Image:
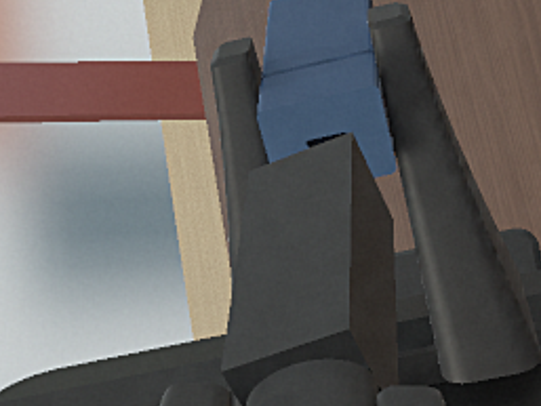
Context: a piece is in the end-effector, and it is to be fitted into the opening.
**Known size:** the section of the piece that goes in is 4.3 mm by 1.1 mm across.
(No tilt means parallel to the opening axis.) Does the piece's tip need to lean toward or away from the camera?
It needs to lean away from the camera.

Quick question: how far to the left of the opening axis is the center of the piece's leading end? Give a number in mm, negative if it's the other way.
0.3

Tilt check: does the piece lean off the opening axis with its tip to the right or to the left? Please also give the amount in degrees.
2 degrees right

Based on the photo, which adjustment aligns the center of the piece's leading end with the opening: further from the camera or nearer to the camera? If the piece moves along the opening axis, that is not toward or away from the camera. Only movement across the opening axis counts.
further

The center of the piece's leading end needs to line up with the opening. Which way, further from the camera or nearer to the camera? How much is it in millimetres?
5.5 mm further

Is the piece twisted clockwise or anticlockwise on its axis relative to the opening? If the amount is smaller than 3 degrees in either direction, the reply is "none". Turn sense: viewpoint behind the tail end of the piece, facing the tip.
anticlockwise

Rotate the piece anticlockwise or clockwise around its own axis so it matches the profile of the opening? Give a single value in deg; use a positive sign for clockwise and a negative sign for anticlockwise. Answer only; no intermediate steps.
10
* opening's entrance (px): (327, 143)
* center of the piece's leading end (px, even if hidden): (324, 147)
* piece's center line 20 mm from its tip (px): (318, 254)
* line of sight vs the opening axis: 23 degrees
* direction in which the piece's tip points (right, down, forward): [0.04, -0.62, 0.78]
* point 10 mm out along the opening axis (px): (328, 180)
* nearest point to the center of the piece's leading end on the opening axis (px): (328, 196)
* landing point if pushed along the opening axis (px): (324, 96)
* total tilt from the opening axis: 5 degrees
